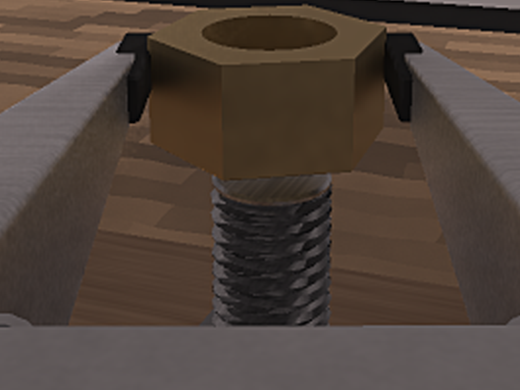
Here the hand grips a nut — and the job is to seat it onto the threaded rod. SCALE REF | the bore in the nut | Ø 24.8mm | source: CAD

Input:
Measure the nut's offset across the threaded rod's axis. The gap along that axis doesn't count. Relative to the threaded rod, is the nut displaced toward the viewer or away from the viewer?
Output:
Toward the viewer

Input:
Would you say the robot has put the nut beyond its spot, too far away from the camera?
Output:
No
